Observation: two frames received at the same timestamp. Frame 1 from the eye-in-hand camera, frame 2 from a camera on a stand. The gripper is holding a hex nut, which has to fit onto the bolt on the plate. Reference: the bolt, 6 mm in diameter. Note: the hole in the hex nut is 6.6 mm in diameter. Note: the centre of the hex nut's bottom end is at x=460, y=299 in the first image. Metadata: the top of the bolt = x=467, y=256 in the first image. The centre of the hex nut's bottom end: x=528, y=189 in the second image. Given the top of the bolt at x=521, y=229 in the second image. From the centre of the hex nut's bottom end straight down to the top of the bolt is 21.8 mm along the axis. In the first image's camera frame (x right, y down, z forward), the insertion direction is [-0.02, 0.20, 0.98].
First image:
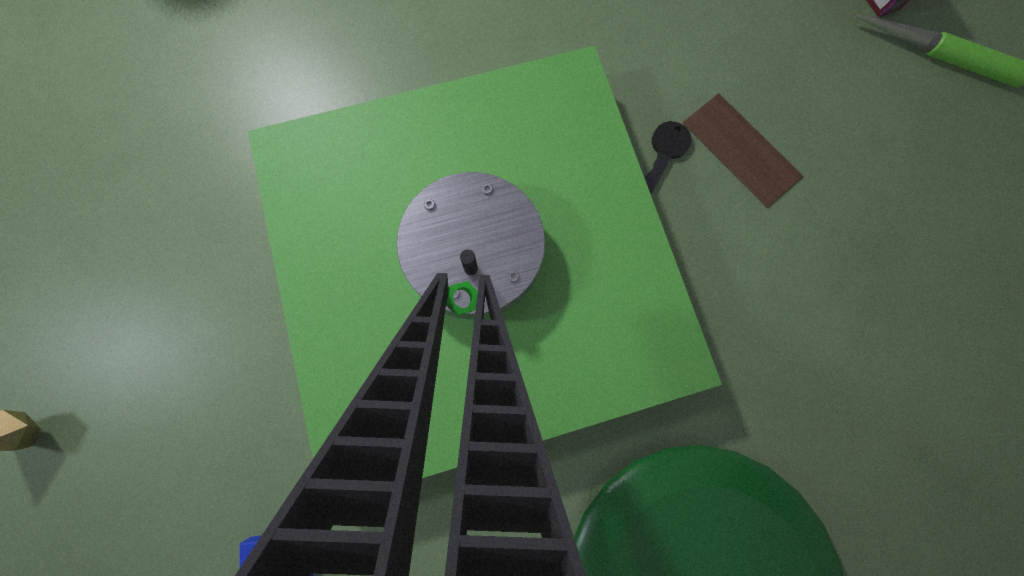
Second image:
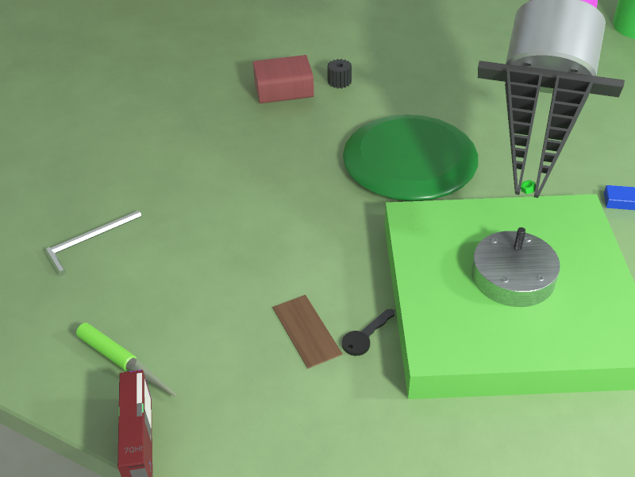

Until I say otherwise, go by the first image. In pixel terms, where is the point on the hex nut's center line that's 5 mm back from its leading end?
x=463, y=297
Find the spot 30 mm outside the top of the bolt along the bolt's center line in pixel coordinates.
x=460, y=231
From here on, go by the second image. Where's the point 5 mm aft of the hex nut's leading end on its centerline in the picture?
x=527, y=184
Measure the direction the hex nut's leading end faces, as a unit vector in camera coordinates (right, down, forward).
[0.30, 0.75, 0.60]
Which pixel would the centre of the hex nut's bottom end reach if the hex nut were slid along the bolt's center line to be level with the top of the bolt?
x=524, y=211
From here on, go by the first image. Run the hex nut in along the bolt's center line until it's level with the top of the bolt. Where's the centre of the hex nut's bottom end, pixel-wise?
x=465, y=310
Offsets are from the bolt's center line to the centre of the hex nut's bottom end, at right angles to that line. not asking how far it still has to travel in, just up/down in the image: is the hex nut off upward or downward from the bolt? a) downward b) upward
a
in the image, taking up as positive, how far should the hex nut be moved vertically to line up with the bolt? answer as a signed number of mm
+20.6 mm
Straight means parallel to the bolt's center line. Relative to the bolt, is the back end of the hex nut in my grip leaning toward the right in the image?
Yes
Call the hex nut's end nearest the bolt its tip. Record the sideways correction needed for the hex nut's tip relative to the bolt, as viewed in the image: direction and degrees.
Right, 17°
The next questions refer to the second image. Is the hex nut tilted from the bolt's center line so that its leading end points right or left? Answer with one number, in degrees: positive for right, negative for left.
17
